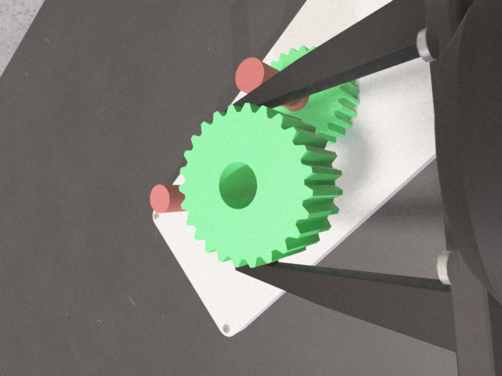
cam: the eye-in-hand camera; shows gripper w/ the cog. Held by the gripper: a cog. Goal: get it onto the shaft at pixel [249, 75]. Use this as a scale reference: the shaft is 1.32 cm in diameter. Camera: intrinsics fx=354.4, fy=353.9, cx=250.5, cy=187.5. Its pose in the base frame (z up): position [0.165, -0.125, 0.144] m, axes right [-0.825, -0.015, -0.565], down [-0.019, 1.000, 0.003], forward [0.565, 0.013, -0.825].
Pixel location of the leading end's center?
(275, 185)

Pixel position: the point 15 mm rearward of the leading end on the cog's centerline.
(249, 185)

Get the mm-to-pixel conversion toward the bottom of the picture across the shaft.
2.7

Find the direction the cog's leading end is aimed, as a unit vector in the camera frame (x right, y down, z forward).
[0.56, 0.00, 0.83]

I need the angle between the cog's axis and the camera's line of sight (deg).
31°

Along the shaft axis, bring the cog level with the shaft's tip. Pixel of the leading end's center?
(286, 185)

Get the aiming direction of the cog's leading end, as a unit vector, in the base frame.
[0.00, 0.00, -1.00]

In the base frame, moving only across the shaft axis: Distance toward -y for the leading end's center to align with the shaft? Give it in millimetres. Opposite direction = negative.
42

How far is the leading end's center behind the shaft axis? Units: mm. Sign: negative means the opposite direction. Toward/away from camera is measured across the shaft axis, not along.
-28

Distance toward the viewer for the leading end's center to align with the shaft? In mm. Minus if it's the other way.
-28

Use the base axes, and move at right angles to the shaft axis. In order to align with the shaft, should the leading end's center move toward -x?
no

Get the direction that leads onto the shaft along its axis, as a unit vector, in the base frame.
[0.00, 0.00, -1.00]
